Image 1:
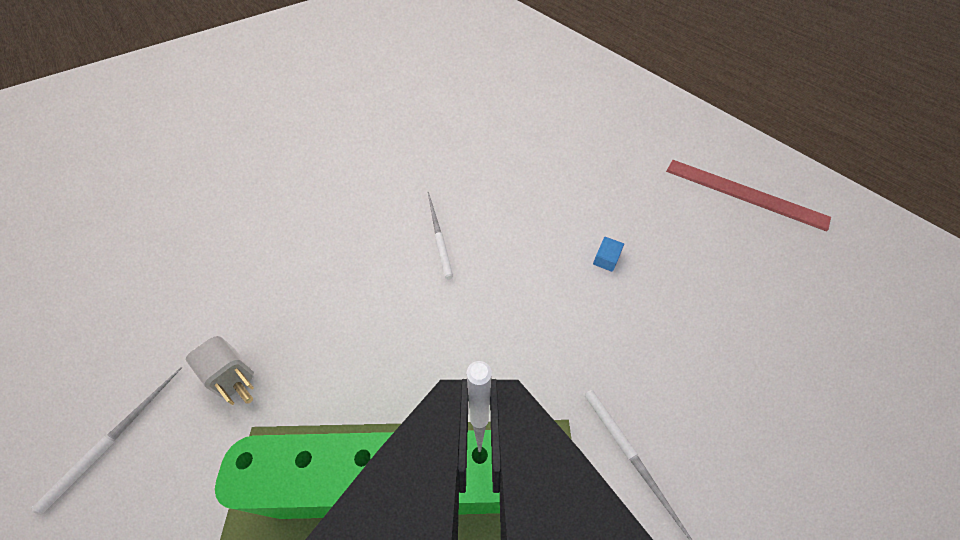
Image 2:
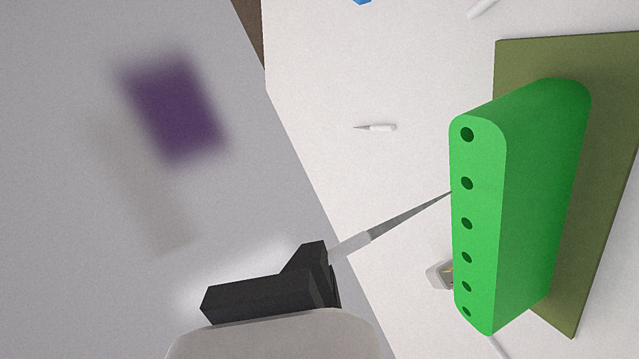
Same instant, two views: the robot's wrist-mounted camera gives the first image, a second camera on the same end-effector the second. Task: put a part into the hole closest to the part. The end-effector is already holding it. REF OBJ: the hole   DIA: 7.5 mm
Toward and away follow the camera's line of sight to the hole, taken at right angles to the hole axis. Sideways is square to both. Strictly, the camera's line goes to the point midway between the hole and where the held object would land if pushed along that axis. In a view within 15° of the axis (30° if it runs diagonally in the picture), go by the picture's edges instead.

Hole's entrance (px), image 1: [479, 455]
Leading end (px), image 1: [479, 450]
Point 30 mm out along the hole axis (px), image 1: [479, 439]
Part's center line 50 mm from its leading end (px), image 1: [479, 418]
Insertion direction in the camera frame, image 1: [0.00, 0.57, 0.82]
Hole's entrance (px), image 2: [466, 183]
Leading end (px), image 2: [451, 191]
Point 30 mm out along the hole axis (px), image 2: [419, 208]
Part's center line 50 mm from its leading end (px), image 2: [367, 236]
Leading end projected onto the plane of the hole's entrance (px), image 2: [467, 183]
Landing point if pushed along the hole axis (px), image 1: [479, 455]
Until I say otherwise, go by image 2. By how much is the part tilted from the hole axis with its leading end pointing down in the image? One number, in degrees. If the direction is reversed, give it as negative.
0
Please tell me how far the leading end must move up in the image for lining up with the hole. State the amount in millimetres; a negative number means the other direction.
0
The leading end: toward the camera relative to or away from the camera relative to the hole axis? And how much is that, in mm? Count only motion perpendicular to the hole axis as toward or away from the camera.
0 mm
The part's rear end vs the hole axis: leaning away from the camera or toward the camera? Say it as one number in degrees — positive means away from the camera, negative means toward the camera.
0
